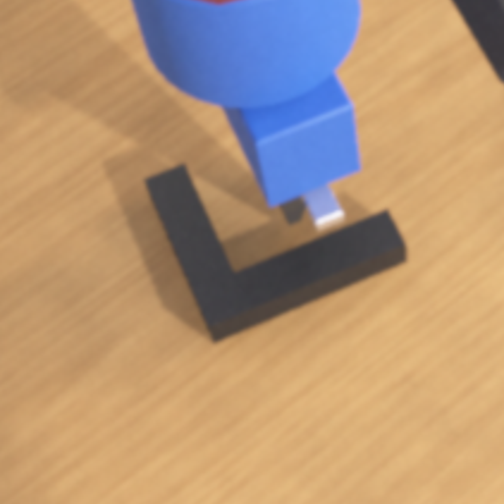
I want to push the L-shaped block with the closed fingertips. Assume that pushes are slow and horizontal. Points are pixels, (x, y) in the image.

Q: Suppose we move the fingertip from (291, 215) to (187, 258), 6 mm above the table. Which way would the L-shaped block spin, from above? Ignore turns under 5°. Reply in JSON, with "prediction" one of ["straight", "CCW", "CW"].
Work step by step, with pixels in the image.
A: In the image, it goes mostly left.
The center of mass is at (256, 258).
The push's line passes above the center of mass.
Pushing left, above the center of mass, turns it counterclockwise.
Answer: {"prediction": "CCW"}
